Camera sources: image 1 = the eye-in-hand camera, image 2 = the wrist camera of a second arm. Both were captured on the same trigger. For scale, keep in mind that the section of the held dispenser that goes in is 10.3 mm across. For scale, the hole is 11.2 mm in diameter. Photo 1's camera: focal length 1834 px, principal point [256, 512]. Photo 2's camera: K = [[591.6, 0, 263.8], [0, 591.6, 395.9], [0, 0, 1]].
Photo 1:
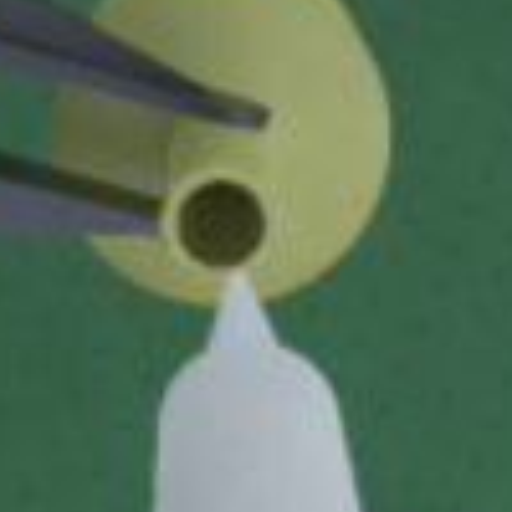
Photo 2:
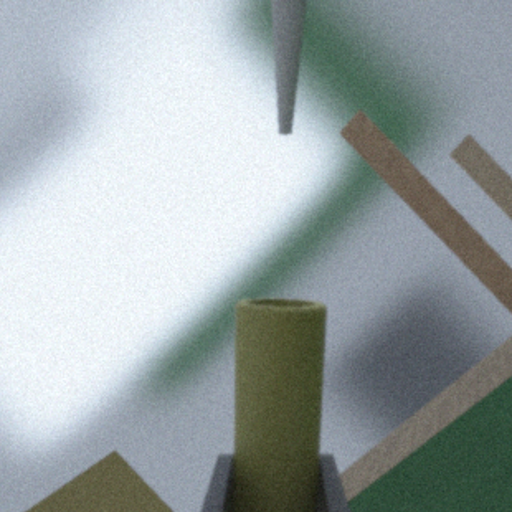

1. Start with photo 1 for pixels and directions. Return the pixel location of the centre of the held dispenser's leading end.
[237, 280]
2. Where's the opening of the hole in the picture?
[220, 225]
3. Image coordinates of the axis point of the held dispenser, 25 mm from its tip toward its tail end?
[242, 346]
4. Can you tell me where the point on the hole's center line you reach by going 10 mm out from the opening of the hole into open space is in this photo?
[220, 244]
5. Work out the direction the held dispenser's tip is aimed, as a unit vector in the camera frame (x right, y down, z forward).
[-0.03, -0.37, 0.93]
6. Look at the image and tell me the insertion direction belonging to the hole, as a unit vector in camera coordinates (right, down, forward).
[-0.02, -0.37, 0.93]
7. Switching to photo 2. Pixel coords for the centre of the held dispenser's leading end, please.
[285, 133]
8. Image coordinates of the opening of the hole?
[281, 302]
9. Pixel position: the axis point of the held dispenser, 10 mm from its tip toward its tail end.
[287, 60]
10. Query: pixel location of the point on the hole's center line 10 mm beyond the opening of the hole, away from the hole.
[283, 238]
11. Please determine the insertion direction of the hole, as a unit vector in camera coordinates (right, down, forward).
[-0.02, 0.96, 0.27]
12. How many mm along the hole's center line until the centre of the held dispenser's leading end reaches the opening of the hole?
25.4 mm
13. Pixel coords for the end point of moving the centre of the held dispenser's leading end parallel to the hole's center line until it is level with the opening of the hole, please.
[280, 301]
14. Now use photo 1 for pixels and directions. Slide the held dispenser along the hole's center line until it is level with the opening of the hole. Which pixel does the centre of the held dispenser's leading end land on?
[235, 227]
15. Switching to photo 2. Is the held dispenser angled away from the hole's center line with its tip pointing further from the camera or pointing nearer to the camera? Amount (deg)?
nearer, 1 degree
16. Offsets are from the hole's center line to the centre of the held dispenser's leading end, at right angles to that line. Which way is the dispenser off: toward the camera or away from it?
Away from the camera, 1.8 mm.
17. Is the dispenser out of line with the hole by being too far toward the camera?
No
